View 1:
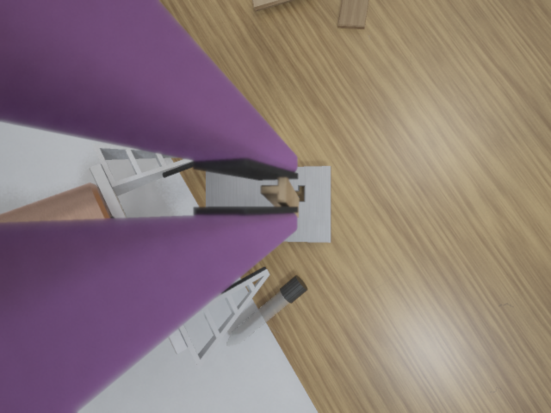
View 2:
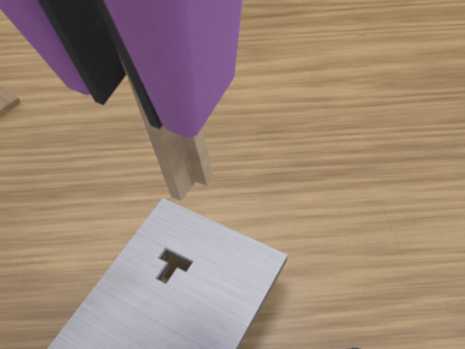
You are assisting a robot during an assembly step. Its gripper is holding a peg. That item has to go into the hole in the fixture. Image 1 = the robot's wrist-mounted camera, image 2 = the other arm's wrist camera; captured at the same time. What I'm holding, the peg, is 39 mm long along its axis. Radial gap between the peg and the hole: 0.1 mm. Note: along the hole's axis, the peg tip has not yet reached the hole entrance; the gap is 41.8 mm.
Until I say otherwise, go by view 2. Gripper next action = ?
Swing the peg's tail end 6 degrees to the right and 6 degrees toward the viewer, pivoting on its tip. Shift the peg 8.4 mm to the left and 4.8 mm away from the viewer. Then push it straight in.
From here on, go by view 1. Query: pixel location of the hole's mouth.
(296, 193)
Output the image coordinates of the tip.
(289, 208)
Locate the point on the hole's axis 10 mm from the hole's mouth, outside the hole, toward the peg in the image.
(294, 192)
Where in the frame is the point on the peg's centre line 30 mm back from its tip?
(277, 194)
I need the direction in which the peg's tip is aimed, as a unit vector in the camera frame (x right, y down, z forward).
[0.18, 0.17, 0.97]
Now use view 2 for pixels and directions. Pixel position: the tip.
(187, 186)
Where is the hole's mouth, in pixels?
(170, 267)
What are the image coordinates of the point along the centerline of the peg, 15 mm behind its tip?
(171, 137)
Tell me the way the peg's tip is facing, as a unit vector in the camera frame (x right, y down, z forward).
[0.15, 0.67, 0.73]
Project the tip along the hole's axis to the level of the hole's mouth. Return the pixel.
(202, 275)
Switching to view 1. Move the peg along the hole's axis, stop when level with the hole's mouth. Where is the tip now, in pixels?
(300, 209)
